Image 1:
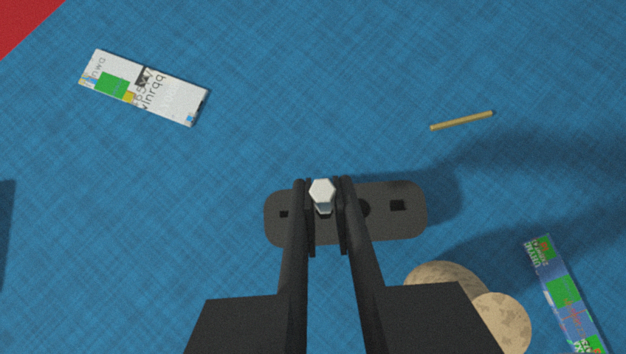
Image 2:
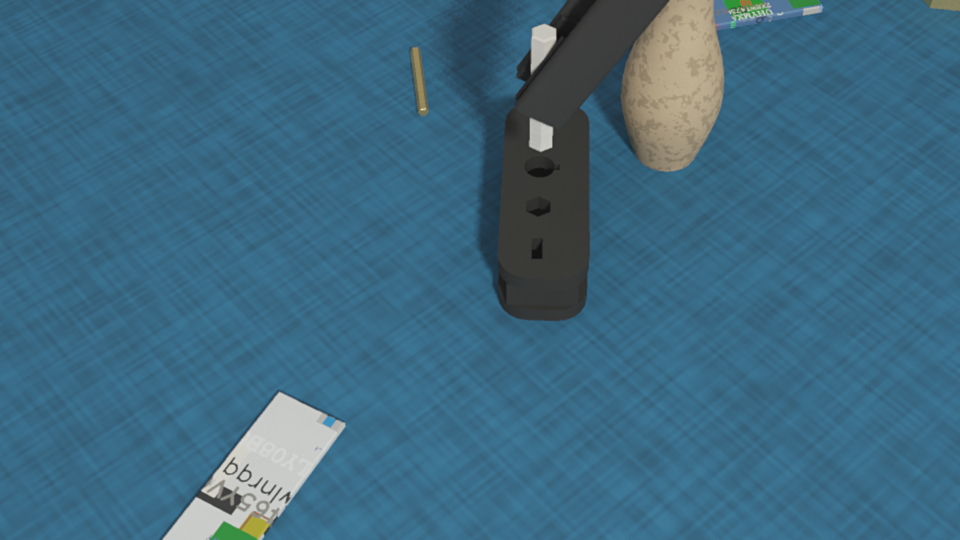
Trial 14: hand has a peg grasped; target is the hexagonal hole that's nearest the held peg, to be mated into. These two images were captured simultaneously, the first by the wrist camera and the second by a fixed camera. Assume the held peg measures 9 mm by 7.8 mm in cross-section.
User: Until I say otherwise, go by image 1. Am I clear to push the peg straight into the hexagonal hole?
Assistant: Yes. It's lined up and straight, so push it straight in.
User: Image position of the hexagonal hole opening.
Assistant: (324, 210)
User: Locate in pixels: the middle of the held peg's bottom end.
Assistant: (324, 205)
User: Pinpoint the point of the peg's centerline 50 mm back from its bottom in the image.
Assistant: (322, 190)
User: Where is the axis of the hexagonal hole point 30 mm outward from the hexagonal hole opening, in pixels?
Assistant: (324, 205)
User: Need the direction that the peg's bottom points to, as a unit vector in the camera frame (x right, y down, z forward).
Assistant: [0.05, 0.17, 0.98]
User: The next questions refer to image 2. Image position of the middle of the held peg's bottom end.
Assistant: (540, 143)
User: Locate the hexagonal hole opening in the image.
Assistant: (538, 206)
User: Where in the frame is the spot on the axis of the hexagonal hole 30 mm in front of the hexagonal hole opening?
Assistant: (540, 148)
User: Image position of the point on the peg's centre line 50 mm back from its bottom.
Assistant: (543, 33)
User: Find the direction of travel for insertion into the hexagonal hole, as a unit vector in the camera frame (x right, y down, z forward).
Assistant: [0.01, 0.64, 0.77]
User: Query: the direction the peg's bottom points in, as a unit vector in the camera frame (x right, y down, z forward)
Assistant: [0.01, 0.63, 0.77]
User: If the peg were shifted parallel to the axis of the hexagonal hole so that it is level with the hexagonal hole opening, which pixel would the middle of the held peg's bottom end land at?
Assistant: (539, 206)
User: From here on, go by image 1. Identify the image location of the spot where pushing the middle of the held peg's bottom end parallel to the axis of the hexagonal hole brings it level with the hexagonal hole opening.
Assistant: (325, 211)
